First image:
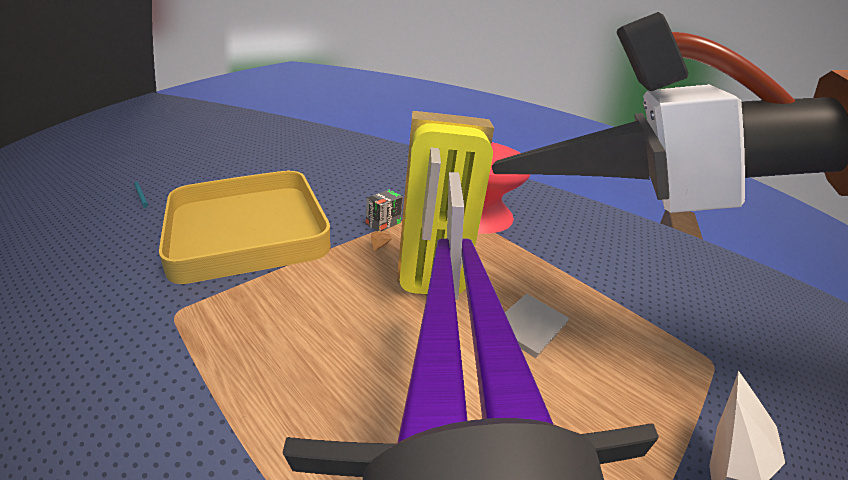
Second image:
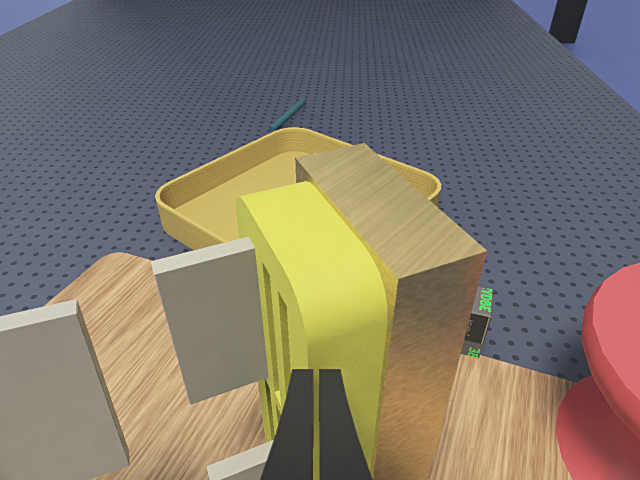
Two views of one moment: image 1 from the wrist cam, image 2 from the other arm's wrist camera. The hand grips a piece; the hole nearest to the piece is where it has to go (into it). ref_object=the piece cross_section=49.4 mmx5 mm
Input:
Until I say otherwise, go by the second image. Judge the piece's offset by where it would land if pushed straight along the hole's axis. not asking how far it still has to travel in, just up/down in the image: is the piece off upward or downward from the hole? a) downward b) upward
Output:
b
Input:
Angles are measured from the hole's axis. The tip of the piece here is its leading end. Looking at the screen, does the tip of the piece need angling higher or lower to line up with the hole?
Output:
Higher
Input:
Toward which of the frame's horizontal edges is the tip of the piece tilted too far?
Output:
Toward the bottom edge
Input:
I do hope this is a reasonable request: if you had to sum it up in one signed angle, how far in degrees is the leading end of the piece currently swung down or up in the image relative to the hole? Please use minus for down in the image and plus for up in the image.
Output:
-2°
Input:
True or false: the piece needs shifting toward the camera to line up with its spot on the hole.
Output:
False
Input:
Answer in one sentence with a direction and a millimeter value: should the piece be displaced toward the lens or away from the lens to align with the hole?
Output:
It should be displaced 1 mm away from the lens.
